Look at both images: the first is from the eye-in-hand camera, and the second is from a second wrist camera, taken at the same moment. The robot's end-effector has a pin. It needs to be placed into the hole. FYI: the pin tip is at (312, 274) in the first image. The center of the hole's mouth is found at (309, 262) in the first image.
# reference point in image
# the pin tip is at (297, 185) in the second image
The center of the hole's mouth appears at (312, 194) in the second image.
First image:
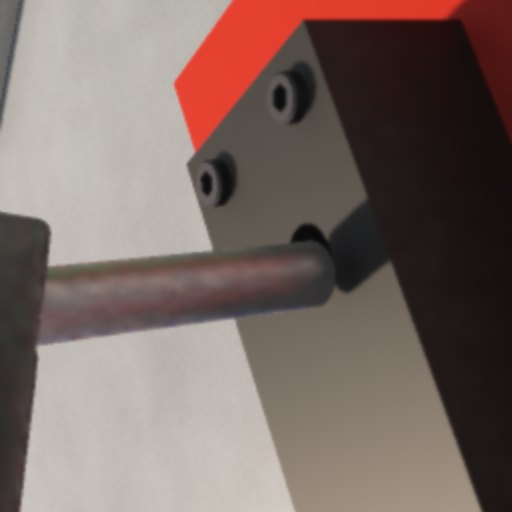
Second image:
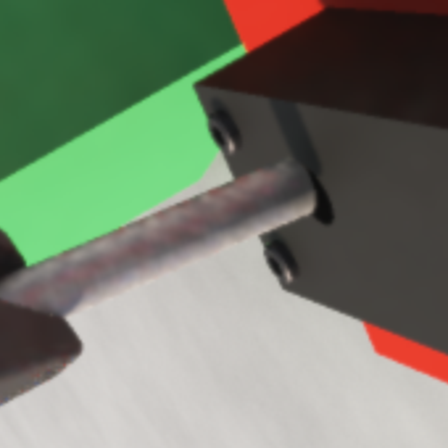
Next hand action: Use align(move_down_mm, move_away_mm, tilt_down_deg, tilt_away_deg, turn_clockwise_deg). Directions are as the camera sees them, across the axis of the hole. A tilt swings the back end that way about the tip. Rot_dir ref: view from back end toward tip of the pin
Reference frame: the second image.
align(1.6, 3.2, 7, 7, 0)
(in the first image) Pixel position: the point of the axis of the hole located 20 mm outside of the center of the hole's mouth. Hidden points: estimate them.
(129, 280)
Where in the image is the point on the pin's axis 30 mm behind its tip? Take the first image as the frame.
(47, 305)
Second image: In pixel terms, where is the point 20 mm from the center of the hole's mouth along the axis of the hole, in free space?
(160, 284)
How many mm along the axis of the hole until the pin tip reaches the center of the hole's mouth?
2 mm
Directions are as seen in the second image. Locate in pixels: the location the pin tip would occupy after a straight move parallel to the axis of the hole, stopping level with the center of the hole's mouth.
(313, 175)
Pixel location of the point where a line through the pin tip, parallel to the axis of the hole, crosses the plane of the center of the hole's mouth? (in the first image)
(330, 272)
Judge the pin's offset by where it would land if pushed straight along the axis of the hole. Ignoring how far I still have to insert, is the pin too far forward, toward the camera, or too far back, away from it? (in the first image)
It's too far forward.
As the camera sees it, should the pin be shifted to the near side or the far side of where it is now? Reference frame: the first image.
the far side
